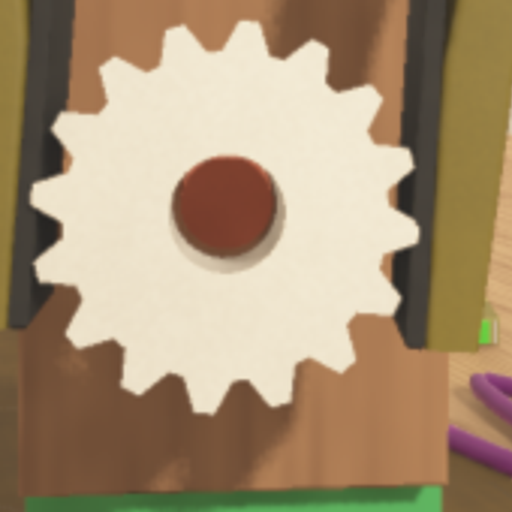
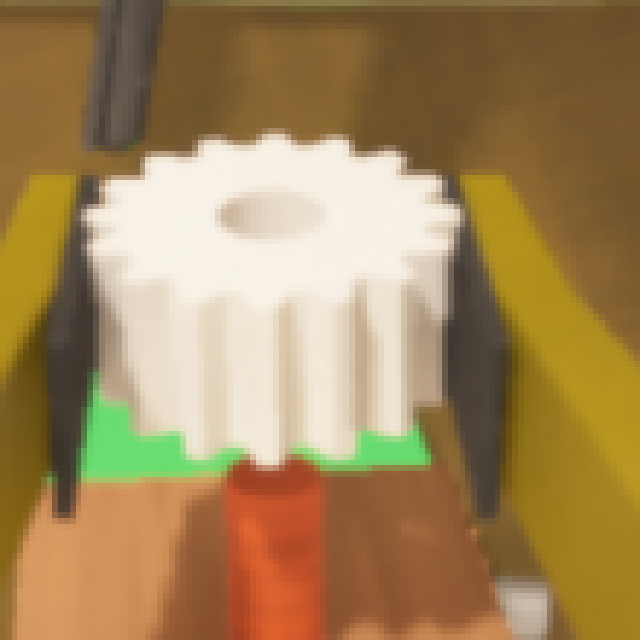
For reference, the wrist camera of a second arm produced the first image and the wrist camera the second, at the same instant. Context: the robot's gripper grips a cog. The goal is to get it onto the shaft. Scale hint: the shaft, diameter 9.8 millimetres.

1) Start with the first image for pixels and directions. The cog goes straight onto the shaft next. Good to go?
Not yet. Swing the cog's tail end 8° down in the image, pivoting on its leading end. Shift the cog 2.2 mm down in the image. Then guide it straight on.
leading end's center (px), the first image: (224, 204)
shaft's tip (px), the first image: (226, 203)
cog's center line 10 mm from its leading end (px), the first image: (226, 210)
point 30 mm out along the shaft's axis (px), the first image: (224, 266)
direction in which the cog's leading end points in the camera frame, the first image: [-0.10, 0.12, 0.99]
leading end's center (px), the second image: (274, 361)
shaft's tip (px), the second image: (273, 473)
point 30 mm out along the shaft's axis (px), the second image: (268, 184)
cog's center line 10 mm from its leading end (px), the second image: (272, 268)
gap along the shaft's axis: 13.1 mm
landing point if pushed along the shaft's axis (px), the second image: (276, 484)
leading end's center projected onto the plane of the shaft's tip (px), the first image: (225, 182)
